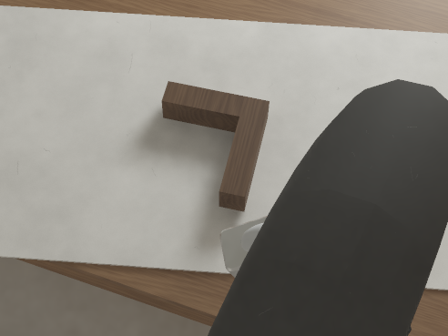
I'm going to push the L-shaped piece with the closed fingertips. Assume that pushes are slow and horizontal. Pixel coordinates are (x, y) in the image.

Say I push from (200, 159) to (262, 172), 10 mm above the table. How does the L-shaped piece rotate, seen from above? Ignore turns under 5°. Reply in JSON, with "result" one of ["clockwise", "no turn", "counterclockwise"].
{"result": "counterclockwise"}
